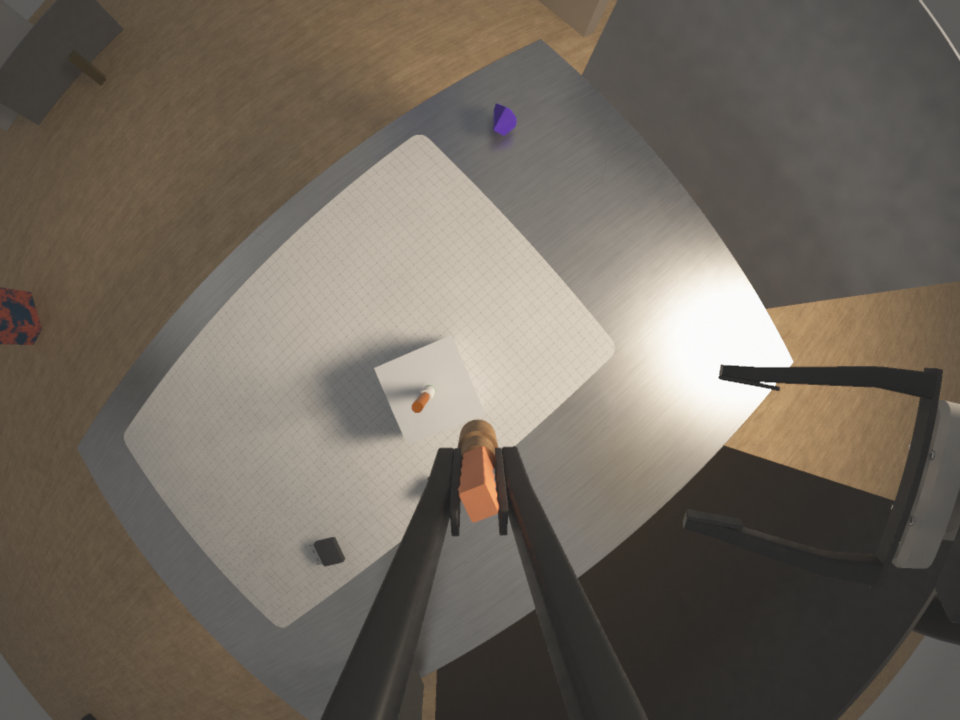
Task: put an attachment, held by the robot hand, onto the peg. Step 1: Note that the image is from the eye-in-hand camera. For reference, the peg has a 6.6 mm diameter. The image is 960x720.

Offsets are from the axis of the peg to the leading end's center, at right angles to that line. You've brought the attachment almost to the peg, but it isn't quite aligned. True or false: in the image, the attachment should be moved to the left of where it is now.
True

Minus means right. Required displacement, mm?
30 mm

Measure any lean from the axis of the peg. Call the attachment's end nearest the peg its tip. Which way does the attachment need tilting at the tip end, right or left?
Left

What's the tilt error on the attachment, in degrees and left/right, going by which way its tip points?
3.0° right

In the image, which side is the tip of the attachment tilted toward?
Right

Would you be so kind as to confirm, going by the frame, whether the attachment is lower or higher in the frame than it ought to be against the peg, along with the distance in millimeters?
Lower, 4 mm

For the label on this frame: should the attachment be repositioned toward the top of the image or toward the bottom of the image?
Top
